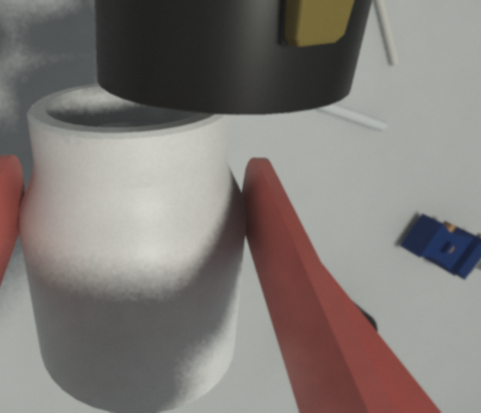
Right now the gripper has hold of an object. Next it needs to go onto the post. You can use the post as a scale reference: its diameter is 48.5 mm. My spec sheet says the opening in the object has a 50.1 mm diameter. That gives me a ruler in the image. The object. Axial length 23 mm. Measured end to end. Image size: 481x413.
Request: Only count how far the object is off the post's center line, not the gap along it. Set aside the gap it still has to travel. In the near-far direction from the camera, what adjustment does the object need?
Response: Move it farther from the camera.

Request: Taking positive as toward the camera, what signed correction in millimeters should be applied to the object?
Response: -3.0 mm

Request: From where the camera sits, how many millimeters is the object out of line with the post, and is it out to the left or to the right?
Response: 21.0 mm, to the right

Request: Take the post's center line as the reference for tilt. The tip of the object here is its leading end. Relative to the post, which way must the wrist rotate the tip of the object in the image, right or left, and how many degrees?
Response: Right, 2 degrees

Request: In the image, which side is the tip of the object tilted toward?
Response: Left
